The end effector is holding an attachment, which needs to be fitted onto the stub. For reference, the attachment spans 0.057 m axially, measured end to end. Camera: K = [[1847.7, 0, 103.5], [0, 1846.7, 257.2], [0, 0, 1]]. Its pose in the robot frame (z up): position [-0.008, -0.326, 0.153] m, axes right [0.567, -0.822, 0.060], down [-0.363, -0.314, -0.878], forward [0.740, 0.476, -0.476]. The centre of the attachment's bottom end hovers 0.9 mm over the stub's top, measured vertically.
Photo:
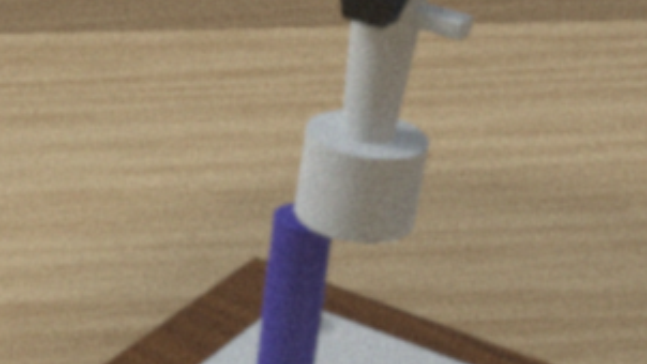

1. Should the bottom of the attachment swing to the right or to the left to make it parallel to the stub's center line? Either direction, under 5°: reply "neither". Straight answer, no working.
neither
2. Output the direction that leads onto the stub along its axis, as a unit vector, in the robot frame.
[0.00, 0.00, -1.00]
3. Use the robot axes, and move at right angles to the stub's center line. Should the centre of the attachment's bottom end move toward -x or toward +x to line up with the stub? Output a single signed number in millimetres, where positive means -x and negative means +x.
2.5
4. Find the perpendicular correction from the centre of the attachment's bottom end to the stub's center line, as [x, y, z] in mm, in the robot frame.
[-2.5, 6.0, 0.0]
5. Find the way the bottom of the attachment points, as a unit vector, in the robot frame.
[-0.04, 0.00, -1.00]
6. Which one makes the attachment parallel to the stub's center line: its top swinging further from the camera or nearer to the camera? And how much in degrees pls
2° nearer
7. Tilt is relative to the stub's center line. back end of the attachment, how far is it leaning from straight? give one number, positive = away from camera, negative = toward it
+2°
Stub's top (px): (303, 216)
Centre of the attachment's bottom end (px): (354, 217)
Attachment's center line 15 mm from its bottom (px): (371, 111)
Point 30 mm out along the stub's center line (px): (331, 0)
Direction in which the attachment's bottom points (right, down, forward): [-0.08, 0.89, 0.45]
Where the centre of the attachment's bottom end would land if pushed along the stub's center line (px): (353, 224)
